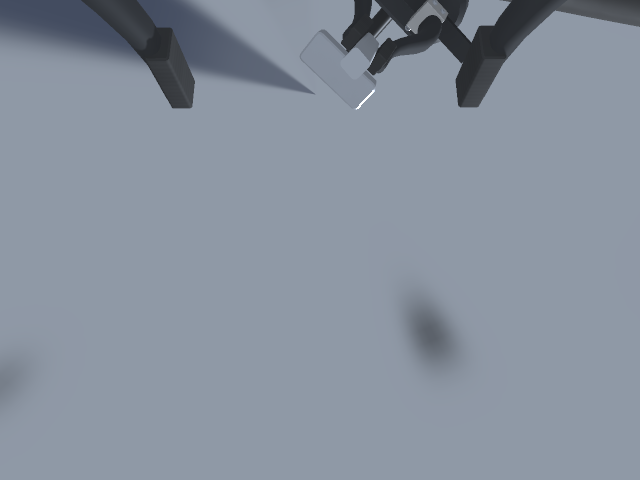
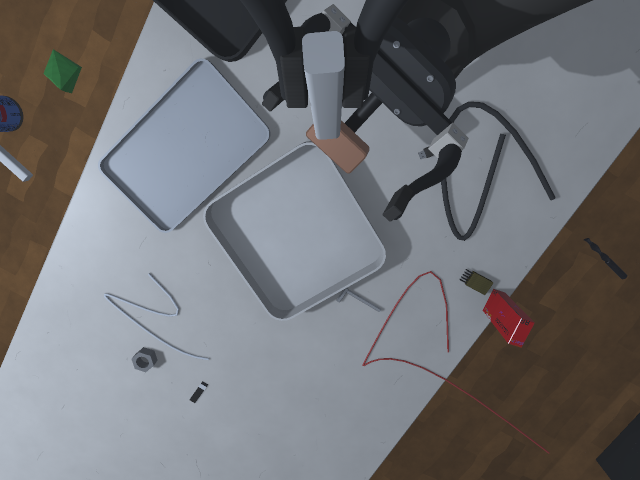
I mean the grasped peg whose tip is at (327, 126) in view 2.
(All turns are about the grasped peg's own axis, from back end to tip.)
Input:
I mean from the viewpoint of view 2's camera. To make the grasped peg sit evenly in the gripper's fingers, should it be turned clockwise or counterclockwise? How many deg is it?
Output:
clockwise, 4 degrees
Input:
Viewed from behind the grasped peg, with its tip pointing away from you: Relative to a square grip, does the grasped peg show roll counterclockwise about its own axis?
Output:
yes
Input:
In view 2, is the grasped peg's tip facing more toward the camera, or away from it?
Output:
away
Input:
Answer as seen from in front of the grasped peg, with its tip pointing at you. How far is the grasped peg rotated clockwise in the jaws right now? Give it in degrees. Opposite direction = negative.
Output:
+4
